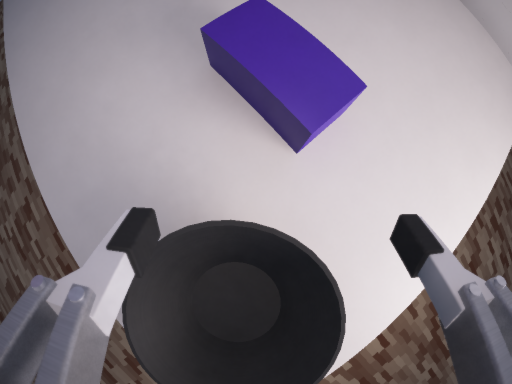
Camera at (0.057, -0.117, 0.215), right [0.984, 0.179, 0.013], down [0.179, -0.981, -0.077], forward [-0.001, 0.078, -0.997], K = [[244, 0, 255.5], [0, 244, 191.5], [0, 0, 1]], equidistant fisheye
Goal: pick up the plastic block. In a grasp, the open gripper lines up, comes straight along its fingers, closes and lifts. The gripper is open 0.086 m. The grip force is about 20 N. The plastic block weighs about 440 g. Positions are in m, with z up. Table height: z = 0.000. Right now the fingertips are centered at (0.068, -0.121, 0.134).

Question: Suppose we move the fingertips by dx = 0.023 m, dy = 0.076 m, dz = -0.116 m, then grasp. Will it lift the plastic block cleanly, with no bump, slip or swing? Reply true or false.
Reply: false
